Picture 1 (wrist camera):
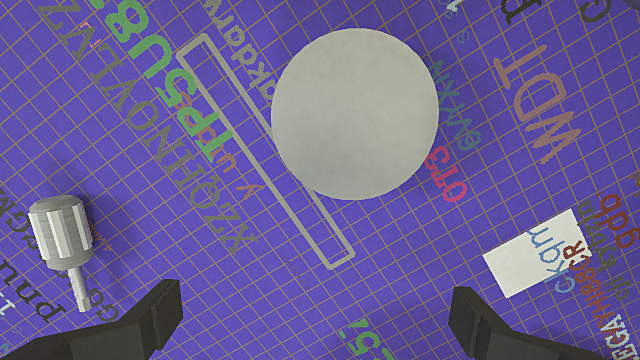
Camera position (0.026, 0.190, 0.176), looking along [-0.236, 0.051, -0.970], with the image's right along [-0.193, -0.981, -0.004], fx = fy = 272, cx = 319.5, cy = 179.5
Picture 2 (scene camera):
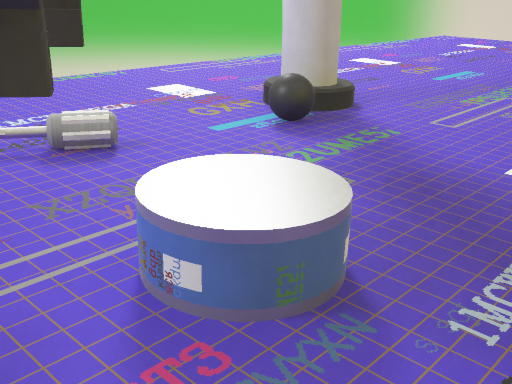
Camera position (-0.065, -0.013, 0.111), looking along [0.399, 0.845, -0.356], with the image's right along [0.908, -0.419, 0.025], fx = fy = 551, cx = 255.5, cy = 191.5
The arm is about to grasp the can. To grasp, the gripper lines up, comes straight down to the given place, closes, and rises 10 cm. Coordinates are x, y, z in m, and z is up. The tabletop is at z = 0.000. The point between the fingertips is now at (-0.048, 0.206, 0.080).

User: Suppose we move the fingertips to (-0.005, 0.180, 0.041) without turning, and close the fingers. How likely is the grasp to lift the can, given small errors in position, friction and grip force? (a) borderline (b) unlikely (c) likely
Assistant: b

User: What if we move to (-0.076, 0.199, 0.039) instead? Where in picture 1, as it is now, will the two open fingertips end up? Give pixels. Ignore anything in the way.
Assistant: (244, 291) and (434, 296)
